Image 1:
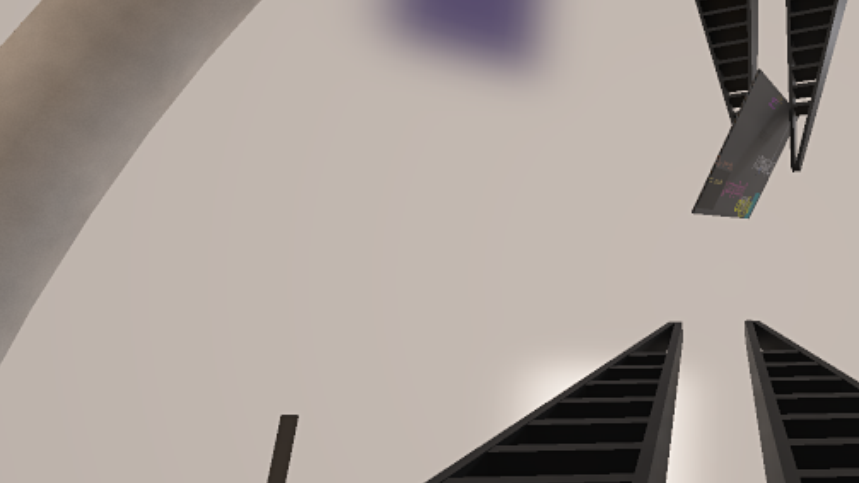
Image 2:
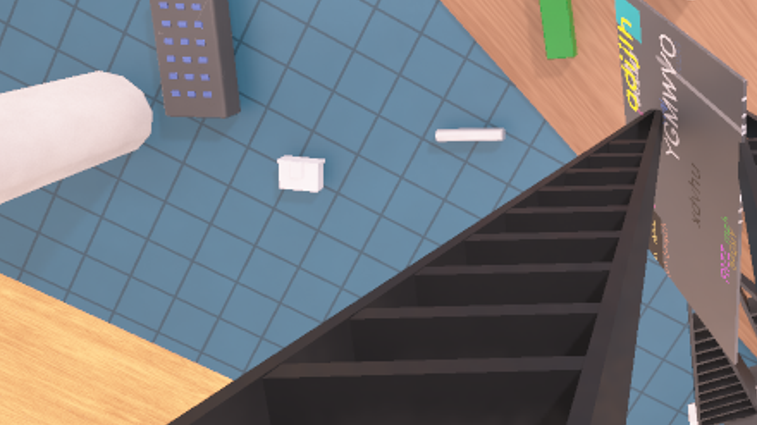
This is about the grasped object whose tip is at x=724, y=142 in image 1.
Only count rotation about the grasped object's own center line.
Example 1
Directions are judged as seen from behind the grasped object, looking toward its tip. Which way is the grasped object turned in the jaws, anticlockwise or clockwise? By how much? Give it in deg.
Anticlockwise, 31.7°
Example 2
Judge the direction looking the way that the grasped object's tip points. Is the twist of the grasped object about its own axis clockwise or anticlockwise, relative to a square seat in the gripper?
Anticlockwise
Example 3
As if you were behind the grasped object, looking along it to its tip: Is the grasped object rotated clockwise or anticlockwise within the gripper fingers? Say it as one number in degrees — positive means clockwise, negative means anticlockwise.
-31.7
